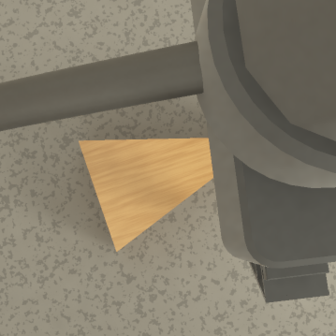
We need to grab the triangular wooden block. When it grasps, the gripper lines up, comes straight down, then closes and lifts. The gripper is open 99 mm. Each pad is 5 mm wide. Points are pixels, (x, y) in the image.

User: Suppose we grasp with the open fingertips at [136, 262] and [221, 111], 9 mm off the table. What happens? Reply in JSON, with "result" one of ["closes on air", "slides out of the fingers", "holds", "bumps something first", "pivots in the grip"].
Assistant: {"result": "holds"}
